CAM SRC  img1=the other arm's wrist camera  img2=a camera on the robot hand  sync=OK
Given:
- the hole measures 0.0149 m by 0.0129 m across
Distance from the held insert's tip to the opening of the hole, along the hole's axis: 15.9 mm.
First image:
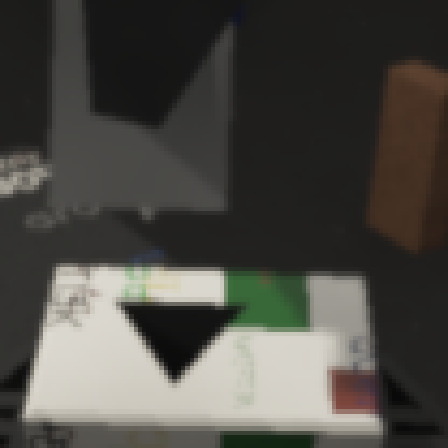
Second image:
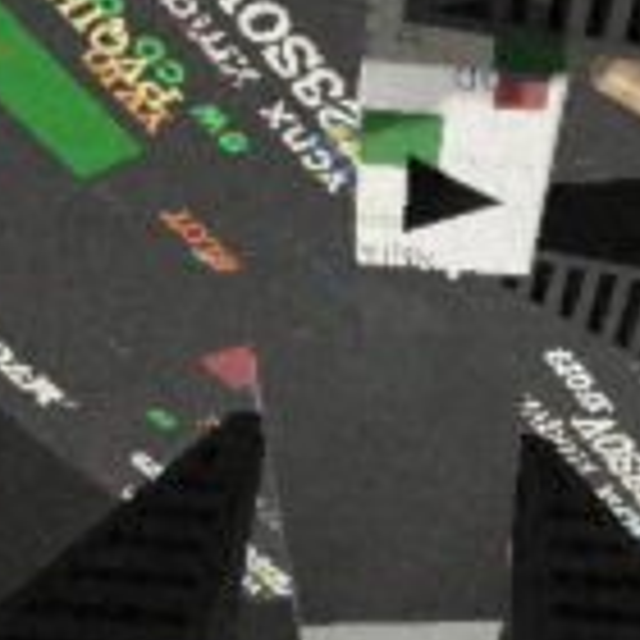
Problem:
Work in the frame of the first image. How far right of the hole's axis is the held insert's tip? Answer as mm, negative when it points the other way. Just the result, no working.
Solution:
-2.7

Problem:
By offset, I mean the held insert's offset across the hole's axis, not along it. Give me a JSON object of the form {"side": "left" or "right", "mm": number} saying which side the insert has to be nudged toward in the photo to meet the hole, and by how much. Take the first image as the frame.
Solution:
{"side": "right", "mm": 2.7}

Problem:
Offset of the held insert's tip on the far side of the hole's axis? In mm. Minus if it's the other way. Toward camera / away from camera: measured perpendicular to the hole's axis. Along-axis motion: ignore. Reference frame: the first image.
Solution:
5.7

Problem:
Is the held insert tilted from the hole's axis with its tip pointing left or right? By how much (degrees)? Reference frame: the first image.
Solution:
right, 1.3°

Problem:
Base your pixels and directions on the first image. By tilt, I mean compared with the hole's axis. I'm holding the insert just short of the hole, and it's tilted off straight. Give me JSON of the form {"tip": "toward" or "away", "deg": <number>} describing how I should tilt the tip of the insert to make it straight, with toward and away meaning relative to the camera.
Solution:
{"tip": "toward", "deg": 6.1}

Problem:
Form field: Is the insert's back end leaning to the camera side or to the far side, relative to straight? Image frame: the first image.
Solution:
The back end leans 6.1° to the camera side.
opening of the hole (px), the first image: [178, 328]
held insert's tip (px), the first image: [153, 178]
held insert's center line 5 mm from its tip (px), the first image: [152, 141]
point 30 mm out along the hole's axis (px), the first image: [180, 88]
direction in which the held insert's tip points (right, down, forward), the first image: [-0.01, 0.74, 0.67]
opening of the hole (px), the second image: [438, 197]
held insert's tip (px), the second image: [385, 305]
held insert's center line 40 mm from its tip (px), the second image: [399, 620]
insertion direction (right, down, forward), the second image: [0.07, -0.76, 0.65]
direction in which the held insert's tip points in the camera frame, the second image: [-0.04, -0.77, 0.63]
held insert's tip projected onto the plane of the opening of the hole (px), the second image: [394, 210]
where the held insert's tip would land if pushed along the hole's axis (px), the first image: [154, 293]

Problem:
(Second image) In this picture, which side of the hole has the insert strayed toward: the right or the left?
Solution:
It has strayed toward the left.

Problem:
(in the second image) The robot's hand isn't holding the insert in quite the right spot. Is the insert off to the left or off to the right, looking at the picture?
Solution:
It's off to the left.

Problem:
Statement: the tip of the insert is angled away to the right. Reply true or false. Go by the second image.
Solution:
false

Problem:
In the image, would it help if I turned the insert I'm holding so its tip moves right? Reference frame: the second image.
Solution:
Yes
